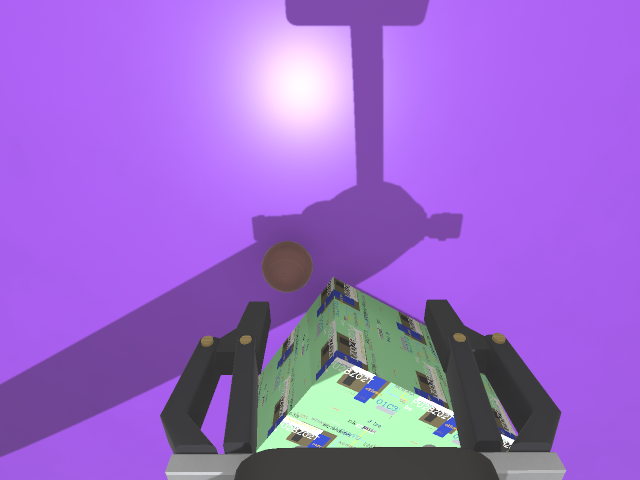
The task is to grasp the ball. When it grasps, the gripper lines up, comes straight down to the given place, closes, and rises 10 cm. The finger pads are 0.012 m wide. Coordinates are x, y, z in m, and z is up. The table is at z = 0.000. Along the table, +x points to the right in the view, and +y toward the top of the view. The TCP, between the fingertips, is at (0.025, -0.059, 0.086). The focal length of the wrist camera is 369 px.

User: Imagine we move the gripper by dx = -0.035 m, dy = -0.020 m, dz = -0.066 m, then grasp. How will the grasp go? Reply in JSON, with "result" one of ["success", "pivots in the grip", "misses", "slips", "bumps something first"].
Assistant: {"result": "success"}

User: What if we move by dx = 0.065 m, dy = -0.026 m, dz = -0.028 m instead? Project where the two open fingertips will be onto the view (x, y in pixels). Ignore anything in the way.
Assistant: (394, 318) and (523, 317)

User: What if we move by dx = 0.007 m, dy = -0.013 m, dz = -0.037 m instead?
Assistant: (291, 288) and (417, 287)

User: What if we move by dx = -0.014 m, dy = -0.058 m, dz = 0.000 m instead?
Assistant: (250, 397) and (384, 396)

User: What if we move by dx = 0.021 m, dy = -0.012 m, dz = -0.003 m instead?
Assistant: (314, 327) and (463, 326)

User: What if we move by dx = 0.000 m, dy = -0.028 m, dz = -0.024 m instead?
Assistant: (278, 324) and (407, 323)

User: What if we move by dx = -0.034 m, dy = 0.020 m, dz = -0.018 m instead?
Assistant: (203, 256) and (351, 254)

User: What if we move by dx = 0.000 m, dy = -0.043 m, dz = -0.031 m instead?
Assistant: (281, 338) and (402, 336)

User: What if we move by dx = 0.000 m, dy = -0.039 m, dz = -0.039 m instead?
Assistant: (282, 322) and (400, 321)
